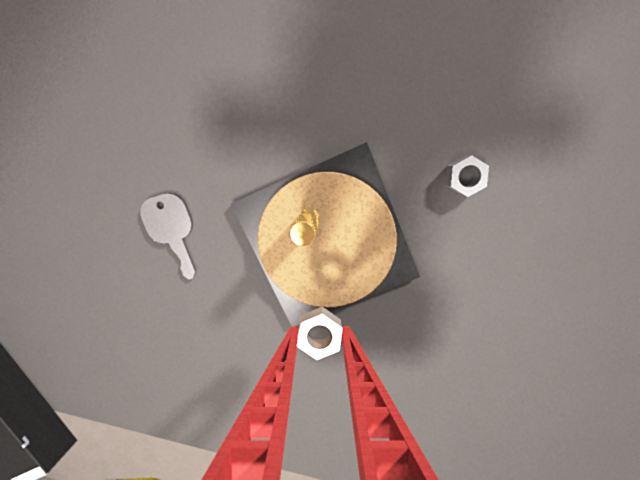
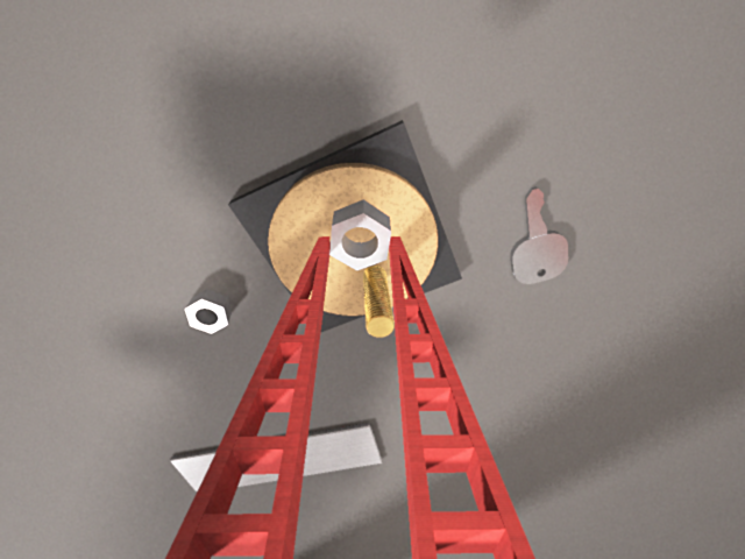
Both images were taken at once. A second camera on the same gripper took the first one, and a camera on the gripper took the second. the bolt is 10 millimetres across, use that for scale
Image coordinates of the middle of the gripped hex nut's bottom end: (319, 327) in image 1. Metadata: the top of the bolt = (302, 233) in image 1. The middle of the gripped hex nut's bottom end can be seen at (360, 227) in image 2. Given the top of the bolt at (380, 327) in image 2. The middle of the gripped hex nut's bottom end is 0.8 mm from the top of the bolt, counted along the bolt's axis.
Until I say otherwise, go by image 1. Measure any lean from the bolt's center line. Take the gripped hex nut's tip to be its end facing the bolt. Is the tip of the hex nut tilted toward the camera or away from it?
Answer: away
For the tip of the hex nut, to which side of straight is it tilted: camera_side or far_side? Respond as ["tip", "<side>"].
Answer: ["tip", "far_side"]
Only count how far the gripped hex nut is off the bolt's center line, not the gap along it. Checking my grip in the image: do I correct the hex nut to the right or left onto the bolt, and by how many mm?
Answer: Left, 13.2 mm
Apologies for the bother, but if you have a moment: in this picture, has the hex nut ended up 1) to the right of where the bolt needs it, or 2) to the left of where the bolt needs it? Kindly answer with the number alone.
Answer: 1
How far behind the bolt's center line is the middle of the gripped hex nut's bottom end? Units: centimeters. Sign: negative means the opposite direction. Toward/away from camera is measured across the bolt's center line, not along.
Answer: 3.70
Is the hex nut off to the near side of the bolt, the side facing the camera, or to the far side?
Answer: far
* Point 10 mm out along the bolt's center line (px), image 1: (300, 240)
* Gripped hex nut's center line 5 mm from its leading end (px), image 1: (319, 333)
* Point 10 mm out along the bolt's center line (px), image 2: (382, 347)
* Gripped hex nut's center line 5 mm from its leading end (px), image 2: (360, 236)
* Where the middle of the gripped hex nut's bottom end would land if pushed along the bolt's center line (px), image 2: (360, 226)
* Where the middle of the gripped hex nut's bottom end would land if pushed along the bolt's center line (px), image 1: (319, 326)
